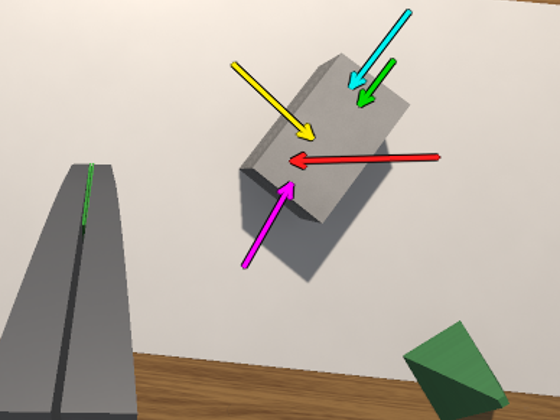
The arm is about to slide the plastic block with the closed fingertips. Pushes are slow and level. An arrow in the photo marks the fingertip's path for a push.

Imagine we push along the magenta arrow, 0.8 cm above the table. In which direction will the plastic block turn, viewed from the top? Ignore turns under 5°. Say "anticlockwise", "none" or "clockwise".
none

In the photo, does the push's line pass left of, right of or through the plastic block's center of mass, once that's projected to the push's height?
Through it

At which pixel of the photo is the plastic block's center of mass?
(320, 138)

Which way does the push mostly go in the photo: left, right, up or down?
up

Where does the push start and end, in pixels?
From (244, 266) to (290, 184)
